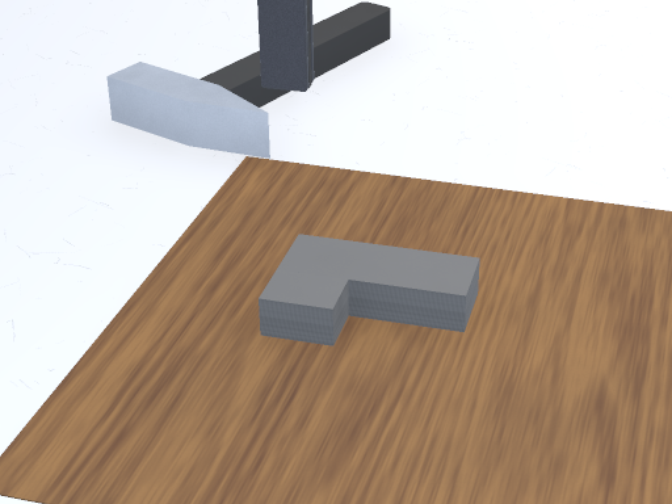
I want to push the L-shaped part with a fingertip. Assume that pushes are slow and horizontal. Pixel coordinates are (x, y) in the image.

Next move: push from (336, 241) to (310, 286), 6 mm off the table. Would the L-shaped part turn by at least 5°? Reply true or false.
true
